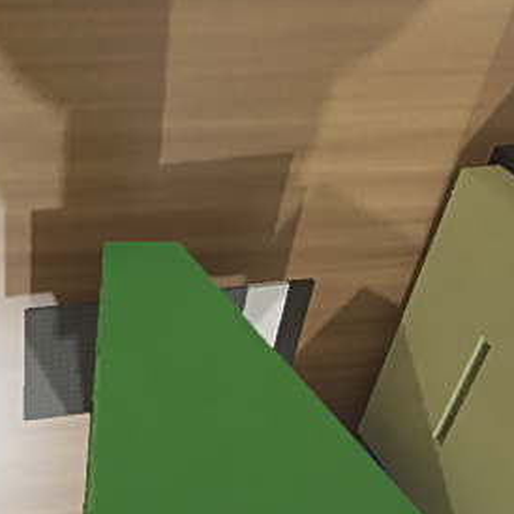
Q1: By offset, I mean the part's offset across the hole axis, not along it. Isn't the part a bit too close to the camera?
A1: Yes
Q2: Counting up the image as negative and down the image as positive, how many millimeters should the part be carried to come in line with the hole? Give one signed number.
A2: +11.5 mm
